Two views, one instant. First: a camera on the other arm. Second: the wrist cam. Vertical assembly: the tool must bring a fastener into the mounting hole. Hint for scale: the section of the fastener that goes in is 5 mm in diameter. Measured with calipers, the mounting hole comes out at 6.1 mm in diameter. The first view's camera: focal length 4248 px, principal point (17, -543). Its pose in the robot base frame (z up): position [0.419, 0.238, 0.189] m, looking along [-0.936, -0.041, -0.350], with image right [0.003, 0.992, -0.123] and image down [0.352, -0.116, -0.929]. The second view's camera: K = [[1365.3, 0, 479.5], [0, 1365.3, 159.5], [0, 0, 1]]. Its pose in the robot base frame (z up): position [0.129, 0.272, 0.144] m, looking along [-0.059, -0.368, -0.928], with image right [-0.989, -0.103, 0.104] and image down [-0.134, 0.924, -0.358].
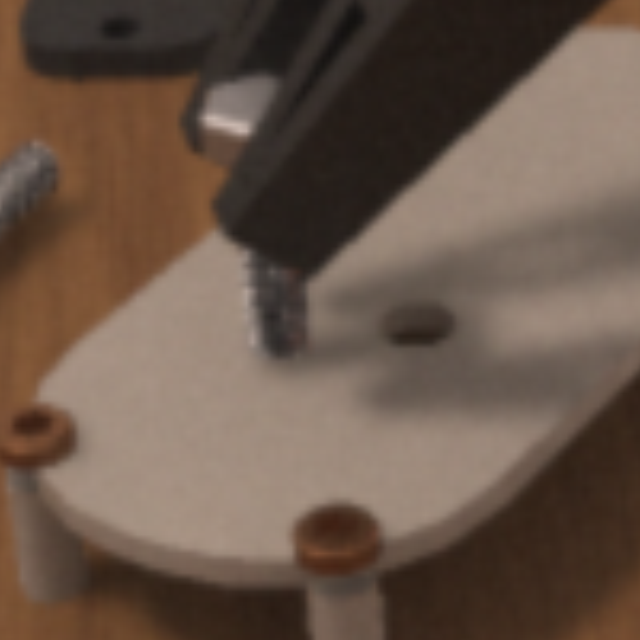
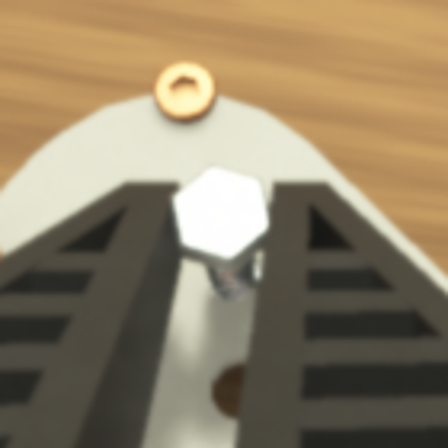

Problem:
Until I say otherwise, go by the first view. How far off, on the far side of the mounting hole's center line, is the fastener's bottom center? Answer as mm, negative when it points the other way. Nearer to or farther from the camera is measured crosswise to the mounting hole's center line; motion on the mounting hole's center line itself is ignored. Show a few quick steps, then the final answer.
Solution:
The first view: bottom at (280, 345), mounting hole at (417, 324)
The second view: bottom at (233, 277), mounting hole at (242, 388)
Let g be the gap along the axis, d the offset away from the first view's camera, and s the offset to the right in the first view
s ≈ -10.4 mm
In the first view it looks -0.6 mm out along the axis: 0.84 g + 0.54 d + 0.01 s = -0.6
In the second view it looks 2.0 mm across the axis (right is positive): 0.9 d - 0.43 s = 2.0
Solving: g = 1.2 mm, d = -2.7 mm
Answer: -2.7
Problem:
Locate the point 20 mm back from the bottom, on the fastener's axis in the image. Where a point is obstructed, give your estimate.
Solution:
(256, 109)
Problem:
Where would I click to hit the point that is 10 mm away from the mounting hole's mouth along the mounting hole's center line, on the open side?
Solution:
(405, 210)
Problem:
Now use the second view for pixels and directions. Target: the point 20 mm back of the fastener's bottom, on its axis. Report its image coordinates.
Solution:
(221, 215)
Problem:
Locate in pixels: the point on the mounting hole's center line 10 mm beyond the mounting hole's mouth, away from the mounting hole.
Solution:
(236, 366)
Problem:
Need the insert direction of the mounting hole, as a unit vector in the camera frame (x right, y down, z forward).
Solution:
[-0.10, 0.36, 0.93]
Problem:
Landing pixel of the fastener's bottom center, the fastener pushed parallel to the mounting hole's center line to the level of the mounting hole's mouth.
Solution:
(234, 280)
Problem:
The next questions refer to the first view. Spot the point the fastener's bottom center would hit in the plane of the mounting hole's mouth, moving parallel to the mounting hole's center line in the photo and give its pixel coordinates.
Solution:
(281, 358)
